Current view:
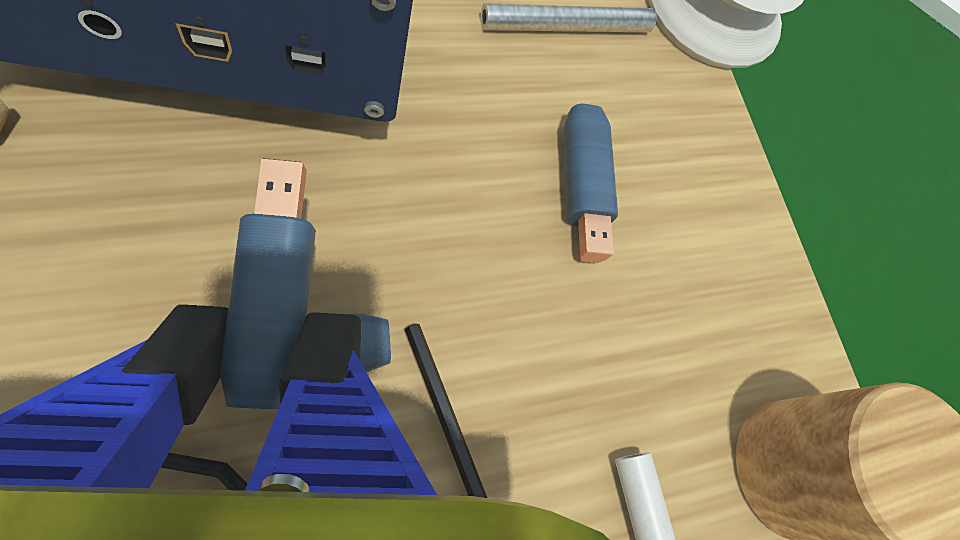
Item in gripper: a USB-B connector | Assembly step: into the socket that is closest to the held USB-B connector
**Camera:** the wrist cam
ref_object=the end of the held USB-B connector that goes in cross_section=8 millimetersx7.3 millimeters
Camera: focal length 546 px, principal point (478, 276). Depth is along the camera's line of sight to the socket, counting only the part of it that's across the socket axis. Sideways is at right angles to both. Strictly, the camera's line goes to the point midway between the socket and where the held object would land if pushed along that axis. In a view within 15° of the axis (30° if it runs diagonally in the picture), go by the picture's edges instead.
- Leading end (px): (286, 165)
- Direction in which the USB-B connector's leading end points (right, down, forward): [0.06, -0.98, 0.17]
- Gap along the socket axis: 26.5 mm
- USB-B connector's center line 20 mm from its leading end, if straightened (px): (271, 256)
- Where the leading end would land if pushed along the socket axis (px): (303, 61)

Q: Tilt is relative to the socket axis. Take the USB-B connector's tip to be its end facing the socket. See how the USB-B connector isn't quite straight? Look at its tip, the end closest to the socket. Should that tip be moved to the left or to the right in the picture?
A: Right

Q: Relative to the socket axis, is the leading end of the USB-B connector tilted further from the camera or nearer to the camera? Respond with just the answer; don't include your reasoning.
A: Nearer

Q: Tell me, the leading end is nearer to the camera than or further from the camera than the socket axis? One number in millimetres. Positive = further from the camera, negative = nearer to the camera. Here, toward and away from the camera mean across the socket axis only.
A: +0.4
